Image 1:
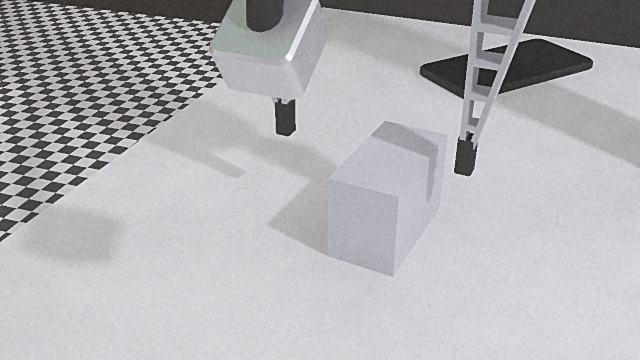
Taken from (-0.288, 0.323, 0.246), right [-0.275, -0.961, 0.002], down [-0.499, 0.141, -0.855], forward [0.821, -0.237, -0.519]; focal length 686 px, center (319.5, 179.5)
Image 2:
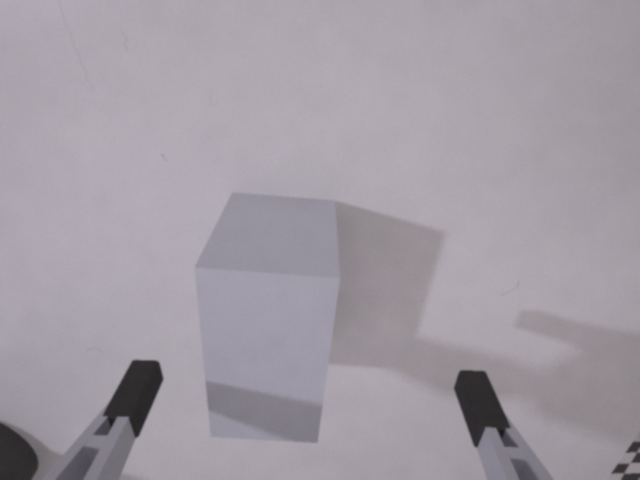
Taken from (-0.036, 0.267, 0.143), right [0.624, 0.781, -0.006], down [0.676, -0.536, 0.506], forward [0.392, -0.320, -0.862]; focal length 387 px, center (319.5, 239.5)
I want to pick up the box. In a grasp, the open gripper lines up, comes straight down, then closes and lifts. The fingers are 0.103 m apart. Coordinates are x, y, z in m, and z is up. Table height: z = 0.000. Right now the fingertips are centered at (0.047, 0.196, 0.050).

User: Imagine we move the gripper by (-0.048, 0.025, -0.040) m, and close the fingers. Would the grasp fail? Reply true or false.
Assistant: true

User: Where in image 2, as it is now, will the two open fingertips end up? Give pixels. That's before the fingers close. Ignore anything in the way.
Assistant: (142, 185) and (420, 195)

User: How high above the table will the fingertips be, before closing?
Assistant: 0.010 m
